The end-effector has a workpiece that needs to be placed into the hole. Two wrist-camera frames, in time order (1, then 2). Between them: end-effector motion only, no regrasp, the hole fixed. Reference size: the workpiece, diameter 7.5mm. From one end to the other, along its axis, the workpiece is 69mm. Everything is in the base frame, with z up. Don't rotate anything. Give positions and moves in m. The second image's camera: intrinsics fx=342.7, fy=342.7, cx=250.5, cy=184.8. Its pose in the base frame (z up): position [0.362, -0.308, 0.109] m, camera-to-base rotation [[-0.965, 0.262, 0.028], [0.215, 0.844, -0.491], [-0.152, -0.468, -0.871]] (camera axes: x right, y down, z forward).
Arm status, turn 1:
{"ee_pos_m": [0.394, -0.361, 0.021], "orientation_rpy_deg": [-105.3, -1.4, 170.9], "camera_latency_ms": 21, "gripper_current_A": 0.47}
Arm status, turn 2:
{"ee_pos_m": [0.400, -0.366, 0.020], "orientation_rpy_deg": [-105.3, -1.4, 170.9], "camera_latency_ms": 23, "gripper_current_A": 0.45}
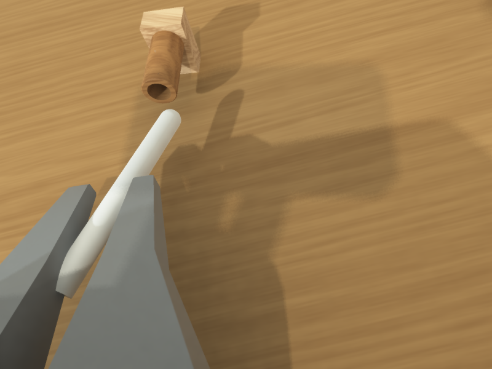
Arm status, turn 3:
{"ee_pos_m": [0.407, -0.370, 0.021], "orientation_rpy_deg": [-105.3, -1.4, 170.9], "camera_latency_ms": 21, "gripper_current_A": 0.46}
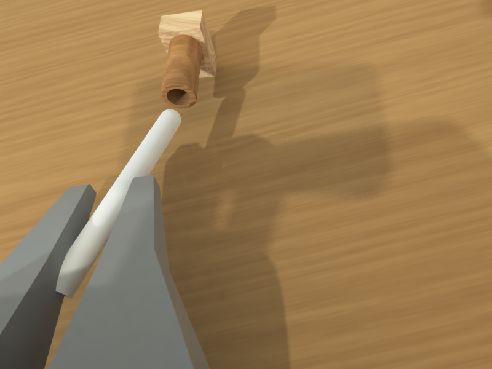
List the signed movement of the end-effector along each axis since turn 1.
[0.013, -0.009, 0.000]

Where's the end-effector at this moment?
[0.407, -0.370, 0.021]
